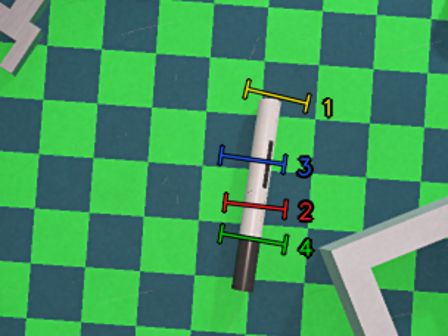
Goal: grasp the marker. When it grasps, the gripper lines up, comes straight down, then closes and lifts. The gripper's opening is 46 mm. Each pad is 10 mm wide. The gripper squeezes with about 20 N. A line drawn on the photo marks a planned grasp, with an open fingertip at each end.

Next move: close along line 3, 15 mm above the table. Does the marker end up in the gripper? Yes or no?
No
